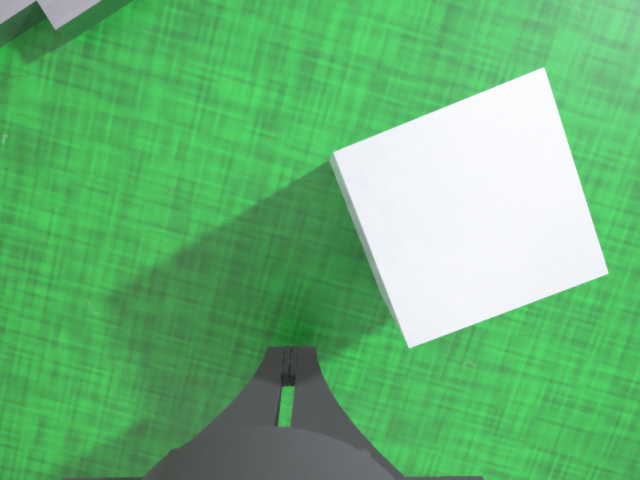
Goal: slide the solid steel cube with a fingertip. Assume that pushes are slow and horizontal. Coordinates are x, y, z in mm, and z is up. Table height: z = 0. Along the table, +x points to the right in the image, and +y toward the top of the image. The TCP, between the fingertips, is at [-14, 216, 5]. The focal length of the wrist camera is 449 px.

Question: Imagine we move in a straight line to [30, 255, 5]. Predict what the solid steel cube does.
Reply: It slides, and turns counterclockwise by about 25° (seen from above).

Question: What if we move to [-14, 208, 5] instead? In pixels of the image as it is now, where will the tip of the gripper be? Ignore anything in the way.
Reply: [292, 372]
